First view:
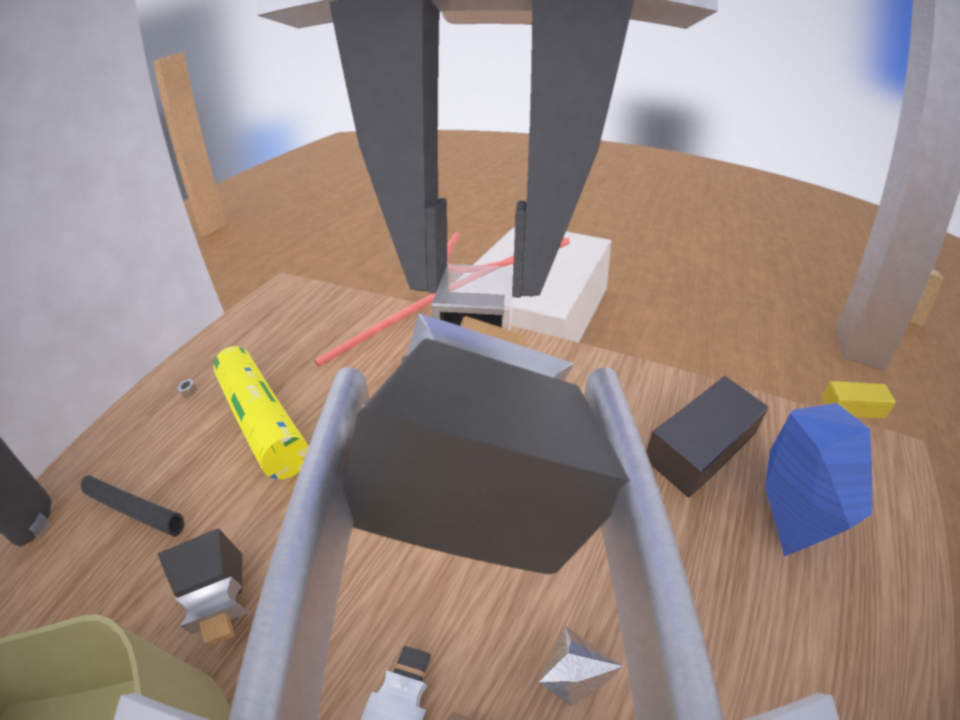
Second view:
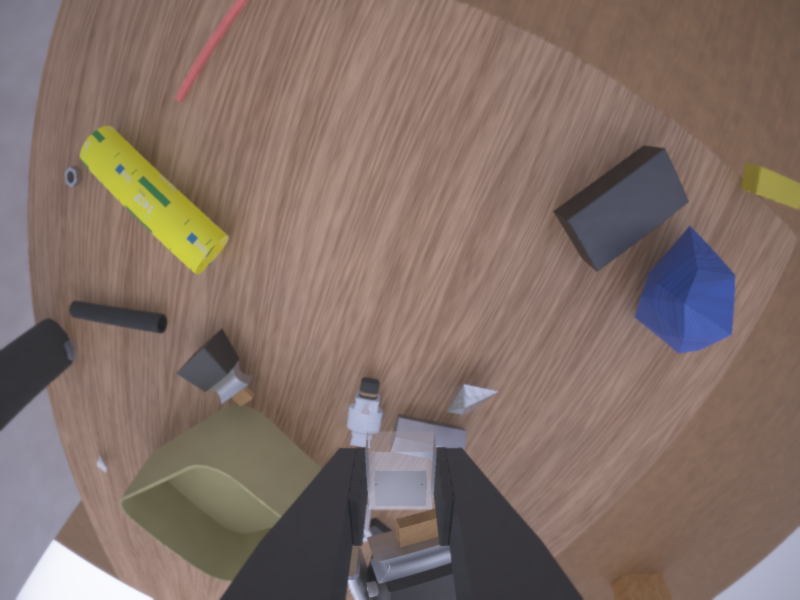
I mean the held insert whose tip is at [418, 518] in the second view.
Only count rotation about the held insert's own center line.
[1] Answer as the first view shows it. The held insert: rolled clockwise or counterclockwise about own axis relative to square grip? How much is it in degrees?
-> 18° clockwise
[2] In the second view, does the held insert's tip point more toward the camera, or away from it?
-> toward
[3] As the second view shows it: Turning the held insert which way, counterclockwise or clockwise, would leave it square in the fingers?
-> clockwise
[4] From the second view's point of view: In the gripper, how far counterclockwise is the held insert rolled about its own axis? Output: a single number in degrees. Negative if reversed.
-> +18
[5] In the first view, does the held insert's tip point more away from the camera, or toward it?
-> away
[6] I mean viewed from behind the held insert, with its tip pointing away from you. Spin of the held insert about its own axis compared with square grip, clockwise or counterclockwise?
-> clockwise
